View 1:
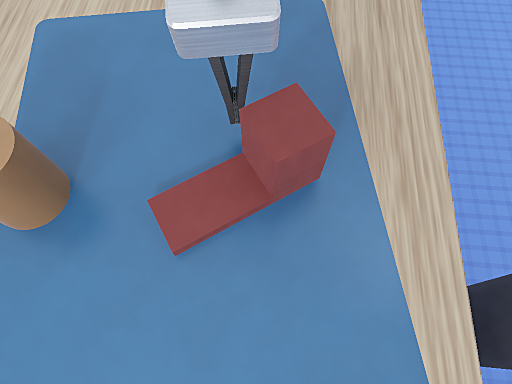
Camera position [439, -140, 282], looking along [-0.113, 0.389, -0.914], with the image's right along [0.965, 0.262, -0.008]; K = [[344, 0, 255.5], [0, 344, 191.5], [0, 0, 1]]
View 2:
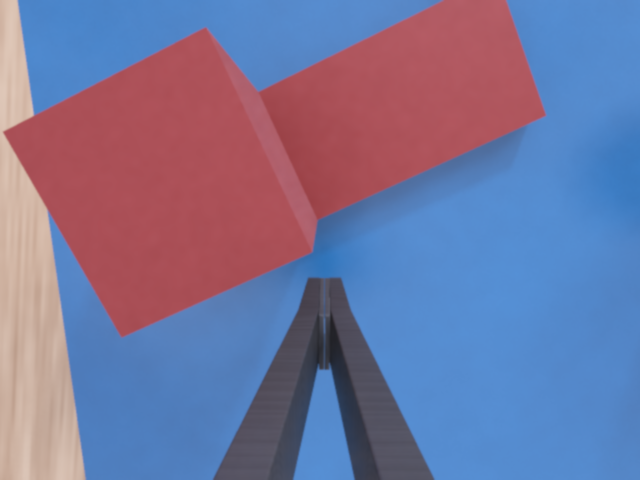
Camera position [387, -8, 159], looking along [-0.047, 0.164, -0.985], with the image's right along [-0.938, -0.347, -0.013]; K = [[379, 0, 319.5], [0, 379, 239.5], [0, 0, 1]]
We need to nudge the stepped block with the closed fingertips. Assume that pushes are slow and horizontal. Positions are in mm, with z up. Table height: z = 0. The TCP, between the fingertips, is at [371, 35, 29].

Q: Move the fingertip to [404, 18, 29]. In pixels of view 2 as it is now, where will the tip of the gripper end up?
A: [251, 228]

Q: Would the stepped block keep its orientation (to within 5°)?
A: No.

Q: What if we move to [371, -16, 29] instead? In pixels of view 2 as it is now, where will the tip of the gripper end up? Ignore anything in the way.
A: [376, 168]

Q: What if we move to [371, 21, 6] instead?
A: [336, 253]

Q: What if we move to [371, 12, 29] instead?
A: [347, 243]
